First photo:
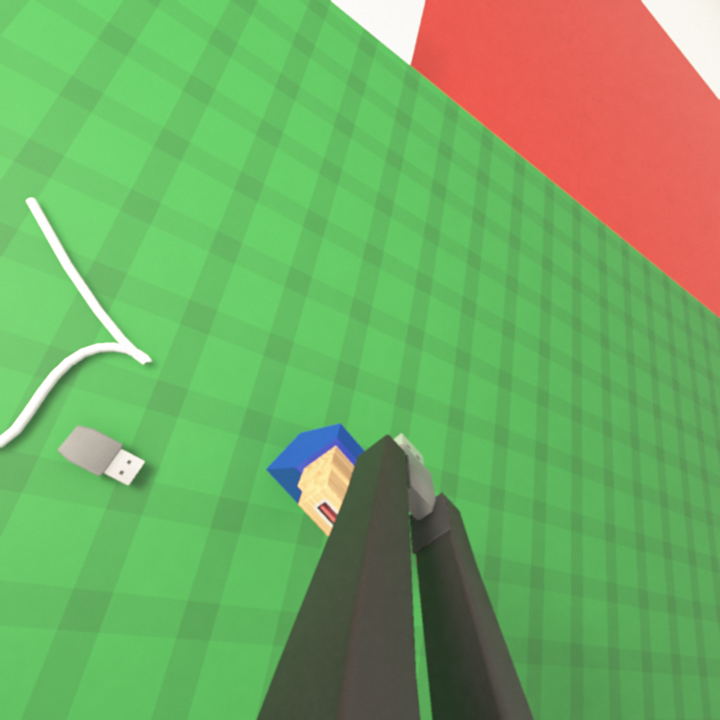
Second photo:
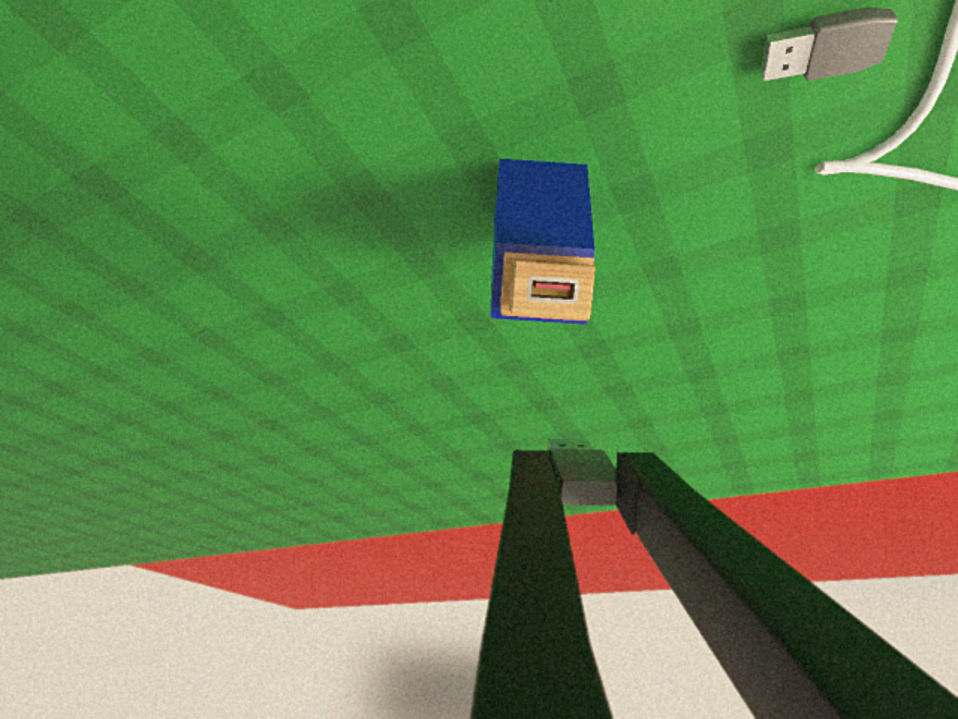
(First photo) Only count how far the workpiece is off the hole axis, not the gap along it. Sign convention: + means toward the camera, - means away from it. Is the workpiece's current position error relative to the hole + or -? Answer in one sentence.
The error is +.
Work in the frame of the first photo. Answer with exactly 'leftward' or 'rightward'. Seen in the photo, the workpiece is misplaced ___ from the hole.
rightward
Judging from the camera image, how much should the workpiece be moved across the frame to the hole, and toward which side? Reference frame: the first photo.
26.8 mm toward the left
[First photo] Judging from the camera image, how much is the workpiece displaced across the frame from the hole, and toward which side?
26.8 mm toward the right
